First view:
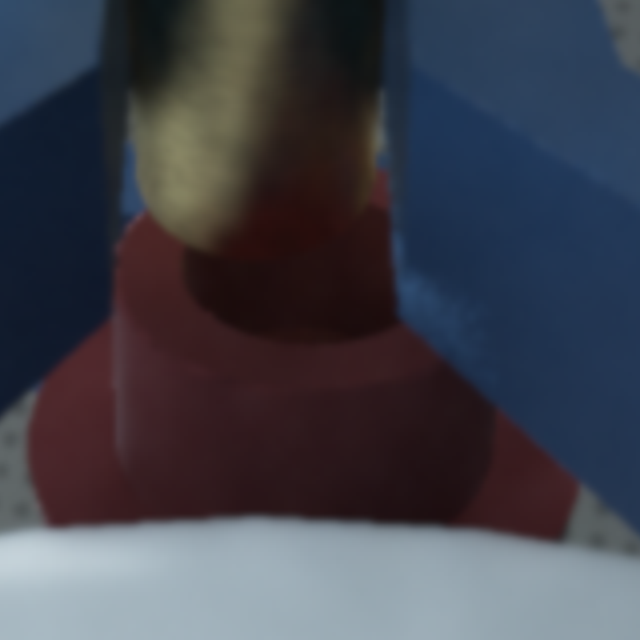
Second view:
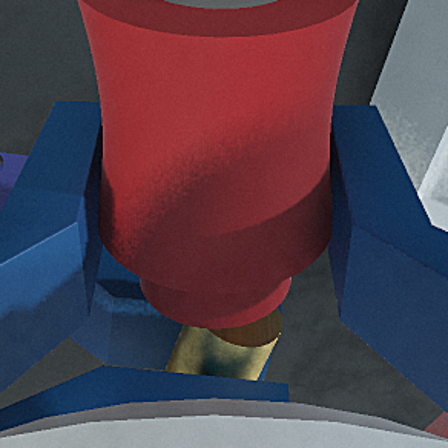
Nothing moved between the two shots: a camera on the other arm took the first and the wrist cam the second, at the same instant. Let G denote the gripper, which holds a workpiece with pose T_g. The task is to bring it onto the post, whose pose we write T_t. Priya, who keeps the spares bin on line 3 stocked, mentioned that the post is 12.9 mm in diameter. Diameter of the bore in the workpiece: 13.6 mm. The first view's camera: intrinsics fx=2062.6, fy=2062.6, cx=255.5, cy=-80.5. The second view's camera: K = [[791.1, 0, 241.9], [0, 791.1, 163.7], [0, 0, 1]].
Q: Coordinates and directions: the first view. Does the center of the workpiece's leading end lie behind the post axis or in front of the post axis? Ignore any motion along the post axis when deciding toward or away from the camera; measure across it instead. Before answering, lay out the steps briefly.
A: The first view: leading end at [308, 264], post at [256, 163]
The second view: leading end at [215, 274], post at [238, 311]
Let g be the gap along the axis, d the offset away from the first view's camera, and s the offset to the right in the first view
s ≈ 2.9 mm
In the first view it looks 5.3 mm out along the axis: 0.64 g - 0.77 d + 0.02 s = 5.3
In the second view it looks 3.2 mm out along the axis: 0.75 g + 0.22 d + 0.63 s = 3.2
Solving: g = 3.1 mm, d = -4.3 mm
So: In front
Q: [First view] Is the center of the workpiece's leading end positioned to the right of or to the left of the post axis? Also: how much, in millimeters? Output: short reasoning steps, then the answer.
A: Leading end at [308, 264], post at [256, 163]
Gap along the axis ≈ 3.1 mm
Pushed straight on, it lands at [309, 228]
Its miss has a component of 54.3 px to the right
Scale that way ≈ 18.94 px/mm
Offset = 54.3 / 18.94 = 2.9 mm
So: Right, 2.9 mm
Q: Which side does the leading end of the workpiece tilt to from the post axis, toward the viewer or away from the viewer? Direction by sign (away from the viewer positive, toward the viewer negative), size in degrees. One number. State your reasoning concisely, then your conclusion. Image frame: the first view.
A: Leading end at [308, 264]
10 mm back along its center line: [305, 412]
If it were straight, that would be at [305, 372]
The difference has a component of 44.2 px toward the viewer
At about 15.29 px/mm, that's 44.2 / 15.29 = 2.9 mm
Its tail end leans asin(2.9 / 10) = 17° that way, so its leading end points away from the viewer
So: 17
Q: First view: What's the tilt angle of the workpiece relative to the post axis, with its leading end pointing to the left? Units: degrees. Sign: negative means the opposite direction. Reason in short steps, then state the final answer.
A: Leading end at [308, 264]
10 mm back along its center line: [305, 412]
If it were straight, that would be at [305, 372]
The difference has a component of 0.1 px to the left
At about 17.92 px/mm, that's 0.1 / 17.92 = 0.0 mm
Its tail end leans asin(0.0 / 10) = 0° that way
So: 0
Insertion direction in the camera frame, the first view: [0.00, -0.73, -0.69]
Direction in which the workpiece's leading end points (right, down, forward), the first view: [0.01, -0.89, -0.45]
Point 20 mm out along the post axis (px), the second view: [288, 200]
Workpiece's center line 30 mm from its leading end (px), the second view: [217, 83]
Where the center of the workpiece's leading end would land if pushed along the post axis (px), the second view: [208, 290]
